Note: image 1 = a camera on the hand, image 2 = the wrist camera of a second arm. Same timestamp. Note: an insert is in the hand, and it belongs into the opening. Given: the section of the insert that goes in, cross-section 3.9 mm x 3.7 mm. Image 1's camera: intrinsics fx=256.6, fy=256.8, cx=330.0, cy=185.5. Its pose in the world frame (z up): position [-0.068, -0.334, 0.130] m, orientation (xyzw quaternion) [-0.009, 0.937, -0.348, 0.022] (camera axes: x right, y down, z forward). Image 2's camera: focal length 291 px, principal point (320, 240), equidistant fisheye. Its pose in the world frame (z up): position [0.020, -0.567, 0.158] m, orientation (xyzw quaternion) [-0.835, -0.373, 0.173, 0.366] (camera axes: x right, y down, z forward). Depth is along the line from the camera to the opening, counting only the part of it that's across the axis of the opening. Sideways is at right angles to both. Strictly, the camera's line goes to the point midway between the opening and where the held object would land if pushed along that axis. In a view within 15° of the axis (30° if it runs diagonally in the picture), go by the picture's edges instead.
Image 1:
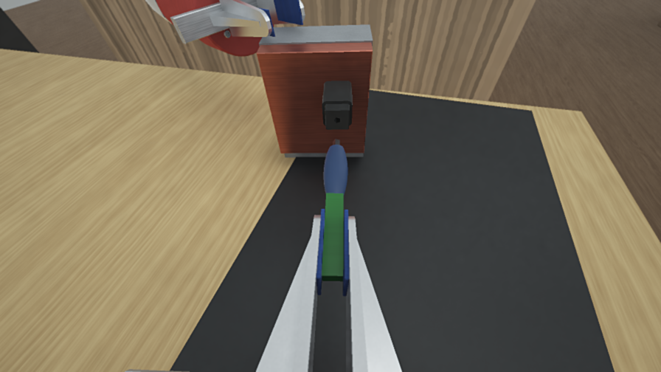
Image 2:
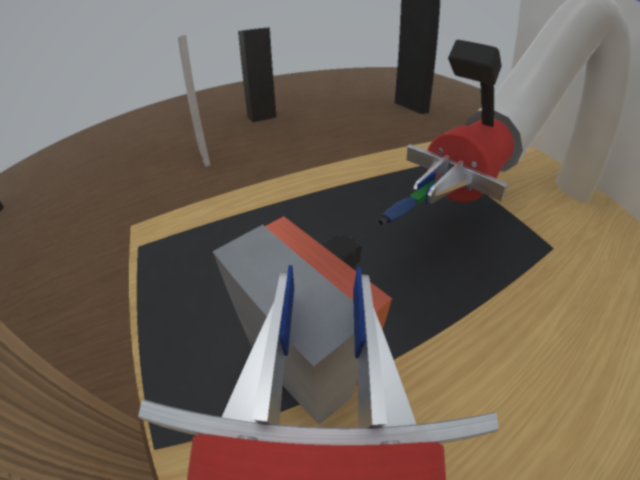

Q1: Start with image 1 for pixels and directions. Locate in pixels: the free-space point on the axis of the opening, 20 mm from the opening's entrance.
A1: (336, 141)
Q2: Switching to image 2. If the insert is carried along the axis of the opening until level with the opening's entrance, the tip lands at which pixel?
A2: (352, 241)
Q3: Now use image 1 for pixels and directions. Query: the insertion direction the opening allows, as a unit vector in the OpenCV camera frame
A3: [0.03, -0.76, 0.65]
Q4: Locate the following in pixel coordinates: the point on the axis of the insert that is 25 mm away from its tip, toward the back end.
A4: (335, 175)
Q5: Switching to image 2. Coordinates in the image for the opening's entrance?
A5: (352, 247)
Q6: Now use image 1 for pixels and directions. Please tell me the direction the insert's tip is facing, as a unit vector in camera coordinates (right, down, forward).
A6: [0.03, -0.76, 0.65]
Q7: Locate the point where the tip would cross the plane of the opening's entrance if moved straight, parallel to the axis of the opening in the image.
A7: (337, 112)
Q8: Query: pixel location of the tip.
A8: (336, 141)
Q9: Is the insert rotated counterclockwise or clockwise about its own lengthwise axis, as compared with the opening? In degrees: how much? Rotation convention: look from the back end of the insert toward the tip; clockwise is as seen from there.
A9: Hard to tell from this view: probably between 6° clockwise and 38° counterclockwise. I'd look again from closer, or from another side.
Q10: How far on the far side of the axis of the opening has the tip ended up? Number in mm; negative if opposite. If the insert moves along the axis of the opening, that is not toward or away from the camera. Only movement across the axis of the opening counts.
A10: -5.3
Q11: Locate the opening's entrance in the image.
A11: (337, 120)
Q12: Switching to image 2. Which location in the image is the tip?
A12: (380, 222)
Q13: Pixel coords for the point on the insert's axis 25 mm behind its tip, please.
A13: (403, 207)
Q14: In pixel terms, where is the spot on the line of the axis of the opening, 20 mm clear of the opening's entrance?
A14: (373, 233)
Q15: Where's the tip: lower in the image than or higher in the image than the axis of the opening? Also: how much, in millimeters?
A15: 3.2 mm higher
